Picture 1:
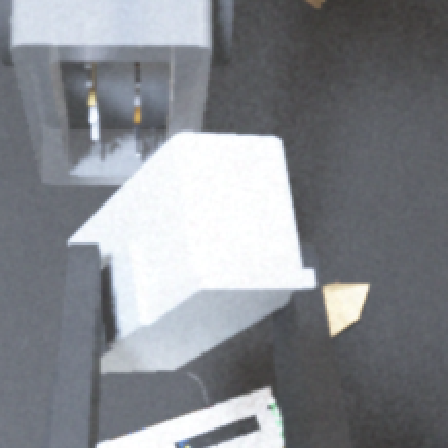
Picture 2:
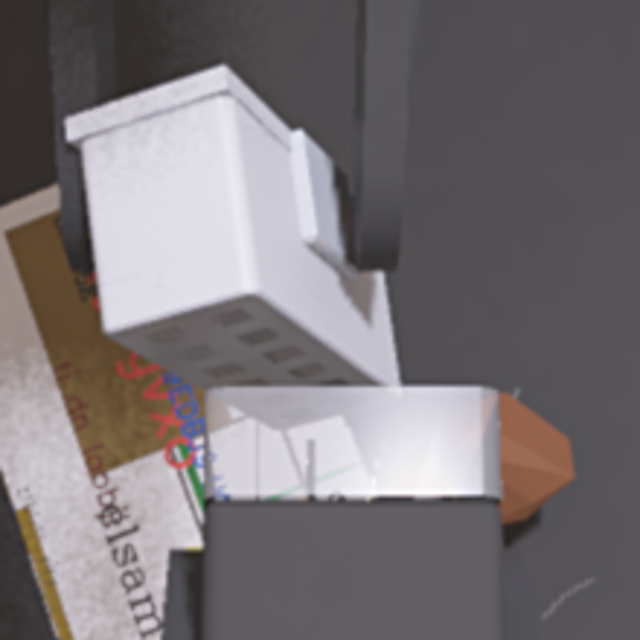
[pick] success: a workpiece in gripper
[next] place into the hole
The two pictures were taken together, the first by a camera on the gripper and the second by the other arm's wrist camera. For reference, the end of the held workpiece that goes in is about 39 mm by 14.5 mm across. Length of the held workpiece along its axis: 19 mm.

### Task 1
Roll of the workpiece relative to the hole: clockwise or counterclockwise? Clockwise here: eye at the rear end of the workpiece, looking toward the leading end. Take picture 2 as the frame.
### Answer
Clockwise
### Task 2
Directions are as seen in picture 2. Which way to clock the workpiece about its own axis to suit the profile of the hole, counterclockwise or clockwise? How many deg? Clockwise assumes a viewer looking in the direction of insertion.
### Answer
Counterclockwise, 23°
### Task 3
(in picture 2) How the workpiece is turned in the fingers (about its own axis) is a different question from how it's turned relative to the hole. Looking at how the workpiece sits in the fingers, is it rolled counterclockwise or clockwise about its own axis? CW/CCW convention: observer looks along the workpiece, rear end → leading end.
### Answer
Clockwise
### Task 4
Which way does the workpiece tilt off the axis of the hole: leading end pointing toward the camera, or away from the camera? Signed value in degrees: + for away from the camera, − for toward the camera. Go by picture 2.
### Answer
1
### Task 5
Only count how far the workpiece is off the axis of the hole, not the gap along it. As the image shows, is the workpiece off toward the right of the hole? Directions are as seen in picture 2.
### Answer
No
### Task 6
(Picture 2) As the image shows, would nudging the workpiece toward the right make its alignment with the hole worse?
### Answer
No
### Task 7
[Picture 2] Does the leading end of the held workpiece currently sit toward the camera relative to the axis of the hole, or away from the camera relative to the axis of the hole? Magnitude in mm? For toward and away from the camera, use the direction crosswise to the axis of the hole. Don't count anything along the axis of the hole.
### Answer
Toward, 0.3 mm
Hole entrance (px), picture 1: [114, 125]
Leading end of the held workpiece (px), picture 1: [165, 194]
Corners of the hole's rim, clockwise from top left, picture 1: [48, 60], [174, 61], [167, 175], [67, 175]
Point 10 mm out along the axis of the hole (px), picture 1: [114, 195]
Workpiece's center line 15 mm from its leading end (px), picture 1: [180, 302]
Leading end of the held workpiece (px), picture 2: [266, 370]
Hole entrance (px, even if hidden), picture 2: [340, 472]
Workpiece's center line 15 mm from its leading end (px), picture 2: [245, 219]
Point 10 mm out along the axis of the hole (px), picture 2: [339, 368]
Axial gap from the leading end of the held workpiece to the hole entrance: 9.7 mm
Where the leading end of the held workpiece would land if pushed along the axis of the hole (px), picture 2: [266, 472]
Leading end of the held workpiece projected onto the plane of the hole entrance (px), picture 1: [165, 124]
